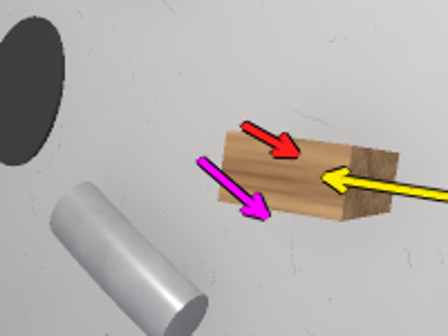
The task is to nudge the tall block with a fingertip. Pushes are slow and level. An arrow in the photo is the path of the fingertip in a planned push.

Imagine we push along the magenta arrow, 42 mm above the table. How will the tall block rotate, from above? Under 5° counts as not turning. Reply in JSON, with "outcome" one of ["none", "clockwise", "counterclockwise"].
{"outcome": "counterclockwise"}
